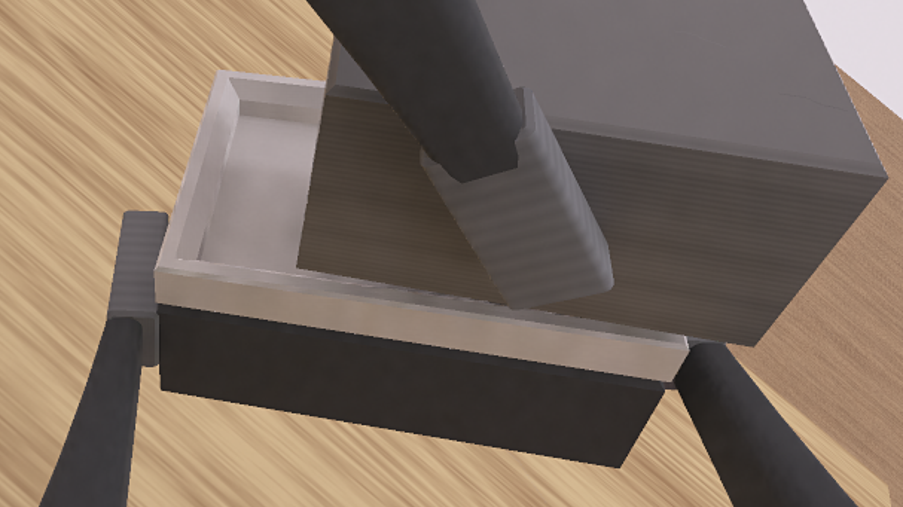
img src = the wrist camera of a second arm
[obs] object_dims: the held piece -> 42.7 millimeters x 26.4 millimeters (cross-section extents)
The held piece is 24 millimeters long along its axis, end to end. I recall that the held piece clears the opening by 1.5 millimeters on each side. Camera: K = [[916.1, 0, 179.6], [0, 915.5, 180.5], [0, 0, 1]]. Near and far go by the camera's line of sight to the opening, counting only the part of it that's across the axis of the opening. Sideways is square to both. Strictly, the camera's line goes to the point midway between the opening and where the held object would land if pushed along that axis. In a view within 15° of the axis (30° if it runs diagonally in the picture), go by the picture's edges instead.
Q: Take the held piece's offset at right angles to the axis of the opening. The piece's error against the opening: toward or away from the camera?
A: Toward
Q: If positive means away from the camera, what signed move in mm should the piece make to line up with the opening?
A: +4.8 mm
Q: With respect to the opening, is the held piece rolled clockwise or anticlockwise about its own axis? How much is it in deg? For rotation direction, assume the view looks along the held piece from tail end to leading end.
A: 0°
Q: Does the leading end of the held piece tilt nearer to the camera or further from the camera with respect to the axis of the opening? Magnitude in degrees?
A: Further, 1°
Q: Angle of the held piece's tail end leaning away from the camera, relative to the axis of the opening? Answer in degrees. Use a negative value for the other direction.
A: -1
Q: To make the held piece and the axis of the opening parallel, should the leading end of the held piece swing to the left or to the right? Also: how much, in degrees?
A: Right, 3°
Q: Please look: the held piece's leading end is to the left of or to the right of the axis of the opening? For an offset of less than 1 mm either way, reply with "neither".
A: Right
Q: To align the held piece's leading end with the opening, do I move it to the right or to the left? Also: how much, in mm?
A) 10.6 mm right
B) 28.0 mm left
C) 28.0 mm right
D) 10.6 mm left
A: D
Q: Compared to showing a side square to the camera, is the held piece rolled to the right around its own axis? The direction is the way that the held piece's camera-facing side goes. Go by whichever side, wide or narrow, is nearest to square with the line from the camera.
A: Yes
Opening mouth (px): x=414, y=184
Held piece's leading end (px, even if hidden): x=509, y=213
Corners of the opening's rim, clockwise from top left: x=240, y=87, x=606, y=129, x=642, y=311, x=196, y=247
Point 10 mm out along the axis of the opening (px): x=428, y=117
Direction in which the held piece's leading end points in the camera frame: [-0.02, 0.71, 0.71]
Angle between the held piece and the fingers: 35°
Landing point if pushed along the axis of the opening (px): x=502, y=236
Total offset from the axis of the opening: 11.6 mm
